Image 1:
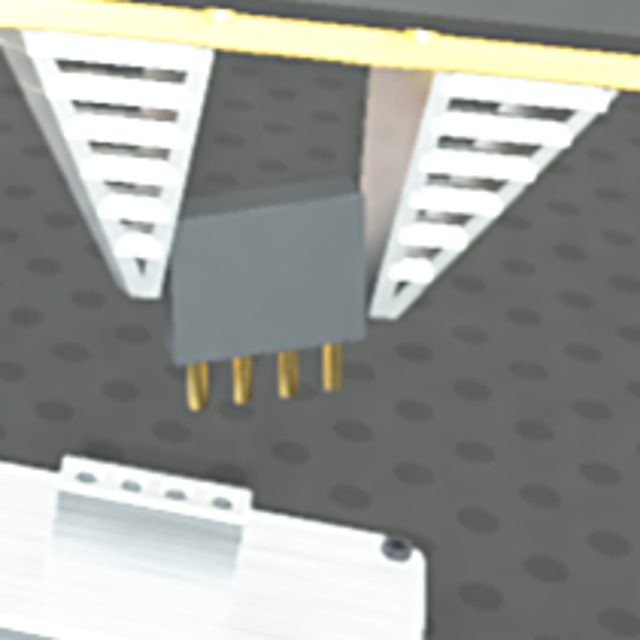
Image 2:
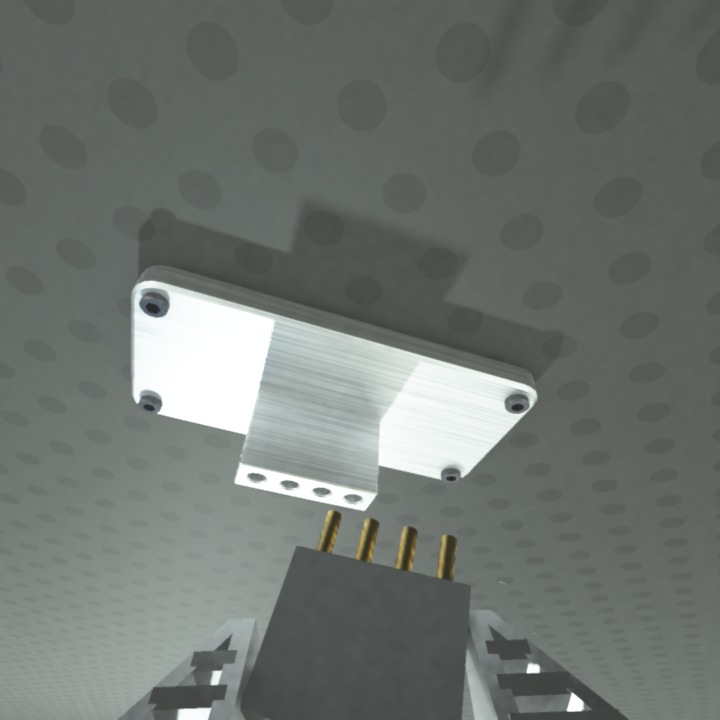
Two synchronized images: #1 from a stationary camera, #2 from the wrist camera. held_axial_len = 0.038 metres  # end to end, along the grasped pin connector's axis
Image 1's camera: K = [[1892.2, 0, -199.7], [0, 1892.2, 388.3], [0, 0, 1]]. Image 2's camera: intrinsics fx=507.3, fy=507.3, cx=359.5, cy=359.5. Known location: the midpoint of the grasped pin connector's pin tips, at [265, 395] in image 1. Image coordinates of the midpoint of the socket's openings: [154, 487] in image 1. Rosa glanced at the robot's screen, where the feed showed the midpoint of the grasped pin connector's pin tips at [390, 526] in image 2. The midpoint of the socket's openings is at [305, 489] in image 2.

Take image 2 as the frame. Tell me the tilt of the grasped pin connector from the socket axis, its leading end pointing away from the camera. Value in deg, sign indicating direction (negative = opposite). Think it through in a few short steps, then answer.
If it were straight, the grasped pin connector would be seen about 65° from end-on
It's seen about 59° from end-on
Its back end leans 65 - 59 = 6° toward the camera, so its leading end points away from the camera
So: +6

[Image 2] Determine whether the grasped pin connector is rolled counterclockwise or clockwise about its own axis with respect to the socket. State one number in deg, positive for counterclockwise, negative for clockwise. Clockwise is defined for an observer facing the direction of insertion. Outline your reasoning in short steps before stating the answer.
Across its leading end, its midline runs from [328, 513] to [456, 540]
Matched to the socket, that would run from [331, 502] to [449, 550]
So it's rolled about 19° counterclockwise
So: +19

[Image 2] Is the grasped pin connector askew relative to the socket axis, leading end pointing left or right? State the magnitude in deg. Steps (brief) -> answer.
Leading end at [390, 526]
30 mm back along its center line: [356, 688]
If it were straight, that would be at [387, 698]
The difference has a component of 32.0 px left
At about 6.07 px/mm, that's 32.0 / 6.07 = 5.3 mm
Its back end leans asin(5.3 / 30) = 10° that way, so its leading end points right
So: right, 10 degrees

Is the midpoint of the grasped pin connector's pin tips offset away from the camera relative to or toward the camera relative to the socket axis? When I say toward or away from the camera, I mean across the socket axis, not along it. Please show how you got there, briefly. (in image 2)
Image 2: leading end at [390, 526], socket at [305, 489]
Image 1: leading end at [265, 395], socket at [154, 487]
Let g be the gap along the axis, d the offset away from image 2's camera, and s the offset to the right in image 2
s ≈ 19.6 mm
In image 2 it looks 5.2 mm out along the axis: 0.88 g + 0.47 d - 0.04 s = 5.2
In image 1 it looks 19.5 mm out along the axis: 0.82 g - 0.56 d + 0.13 s = 19.5
Solving: g = 12.9 mm, d = -11.4 mm
So: toward

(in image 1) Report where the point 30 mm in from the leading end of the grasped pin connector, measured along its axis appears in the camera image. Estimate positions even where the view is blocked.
[260, 242]

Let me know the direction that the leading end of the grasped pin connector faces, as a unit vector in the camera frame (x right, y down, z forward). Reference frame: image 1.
[0.14, 0.88, 0.46]

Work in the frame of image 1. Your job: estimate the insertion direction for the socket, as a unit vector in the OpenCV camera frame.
[-0.03, 0.84, 0.54]

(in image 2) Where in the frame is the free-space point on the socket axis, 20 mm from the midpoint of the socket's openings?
[293, 573]

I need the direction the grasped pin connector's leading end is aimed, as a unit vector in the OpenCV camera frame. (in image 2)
[0.23, -0.64, 0.74]

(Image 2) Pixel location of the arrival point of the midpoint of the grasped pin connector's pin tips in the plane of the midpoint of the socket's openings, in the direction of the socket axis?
[392, 471]

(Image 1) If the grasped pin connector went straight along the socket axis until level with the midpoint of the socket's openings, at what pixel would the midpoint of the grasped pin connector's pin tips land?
[253, 455]
